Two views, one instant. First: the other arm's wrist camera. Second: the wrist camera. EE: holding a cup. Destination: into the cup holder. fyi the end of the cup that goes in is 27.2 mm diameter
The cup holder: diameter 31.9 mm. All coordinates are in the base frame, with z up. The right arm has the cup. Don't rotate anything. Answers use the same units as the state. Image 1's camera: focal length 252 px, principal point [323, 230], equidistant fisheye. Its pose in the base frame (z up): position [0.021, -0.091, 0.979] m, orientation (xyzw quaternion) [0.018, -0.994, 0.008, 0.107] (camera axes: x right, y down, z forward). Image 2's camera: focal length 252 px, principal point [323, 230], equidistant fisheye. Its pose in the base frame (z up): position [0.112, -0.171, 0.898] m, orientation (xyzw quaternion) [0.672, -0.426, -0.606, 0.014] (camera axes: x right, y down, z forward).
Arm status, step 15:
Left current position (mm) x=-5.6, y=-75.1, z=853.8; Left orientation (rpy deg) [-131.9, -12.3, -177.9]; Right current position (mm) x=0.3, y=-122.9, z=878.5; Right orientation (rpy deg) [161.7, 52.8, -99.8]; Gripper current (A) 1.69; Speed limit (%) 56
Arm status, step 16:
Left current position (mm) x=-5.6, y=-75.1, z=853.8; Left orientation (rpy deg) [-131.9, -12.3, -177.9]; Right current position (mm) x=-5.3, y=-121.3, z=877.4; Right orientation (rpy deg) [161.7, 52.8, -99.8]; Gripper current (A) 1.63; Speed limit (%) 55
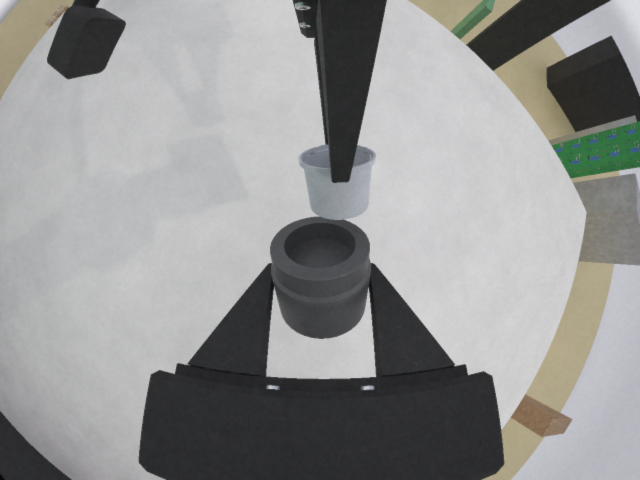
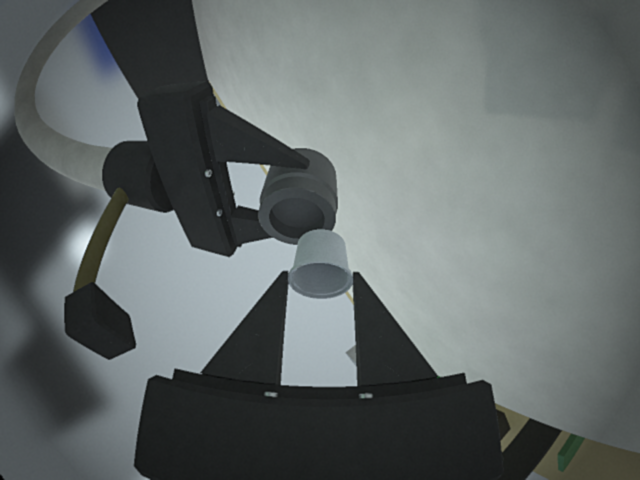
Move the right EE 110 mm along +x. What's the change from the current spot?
x=110.0, y=0.0, z=0.0

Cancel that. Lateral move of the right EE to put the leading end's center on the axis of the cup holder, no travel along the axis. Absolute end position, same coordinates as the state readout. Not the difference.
x=6.1, y=-111.9, z=886.9
